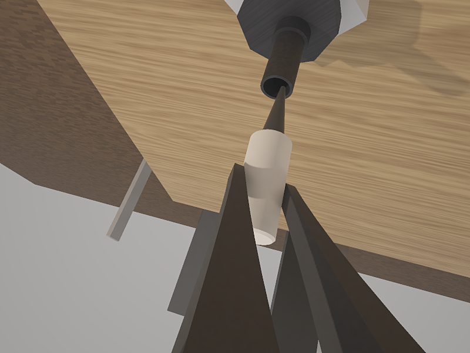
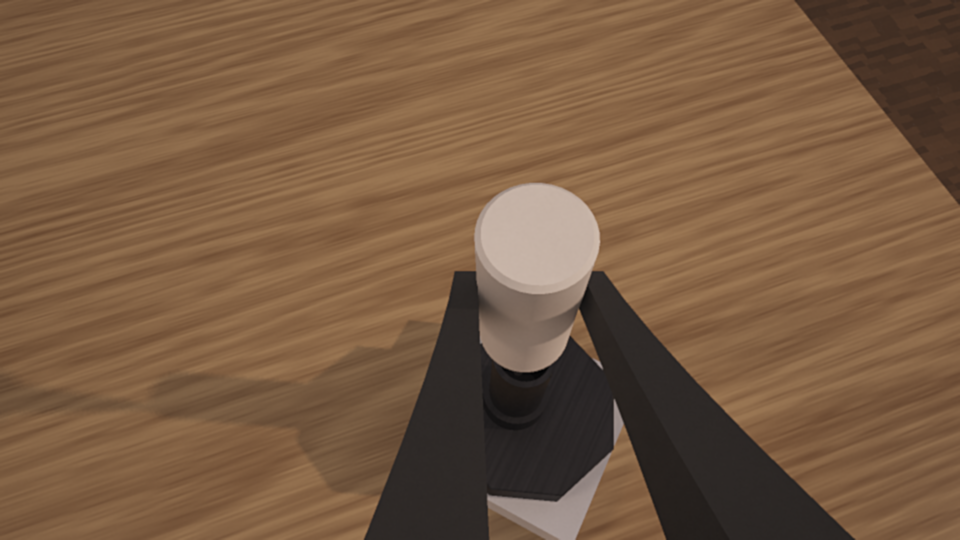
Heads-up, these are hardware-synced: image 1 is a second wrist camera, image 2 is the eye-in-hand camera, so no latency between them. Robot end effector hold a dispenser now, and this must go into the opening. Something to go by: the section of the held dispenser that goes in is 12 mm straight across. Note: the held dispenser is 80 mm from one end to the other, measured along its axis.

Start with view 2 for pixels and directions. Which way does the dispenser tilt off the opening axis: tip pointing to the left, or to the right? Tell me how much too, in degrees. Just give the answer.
Right, 1 deg

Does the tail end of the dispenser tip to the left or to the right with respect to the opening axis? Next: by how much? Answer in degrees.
Left, 1 deg

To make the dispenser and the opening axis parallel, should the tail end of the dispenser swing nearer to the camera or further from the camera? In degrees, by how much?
Further, 2 deg

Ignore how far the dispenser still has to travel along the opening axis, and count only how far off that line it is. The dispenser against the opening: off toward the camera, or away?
toward the camera
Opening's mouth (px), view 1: (276, 88)
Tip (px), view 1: (283, 87)
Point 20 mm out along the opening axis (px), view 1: (267, 117)
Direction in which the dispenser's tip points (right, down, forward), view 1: [0.24, -0.87, 0.44]
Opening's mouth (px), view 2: (524, 356)
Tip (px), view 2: (518, 371)
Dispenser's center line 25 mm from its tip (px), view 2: (522, 342)
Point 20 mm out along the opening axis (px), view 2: (531, 330)
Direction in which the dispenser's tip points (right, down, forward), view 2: [0.03, 0.40, 0.91]
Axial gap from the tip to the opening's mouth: 2.8 mm
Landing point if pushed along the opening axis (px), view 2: (517, 374)
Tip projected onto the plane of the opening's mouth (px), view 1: (284, 83)
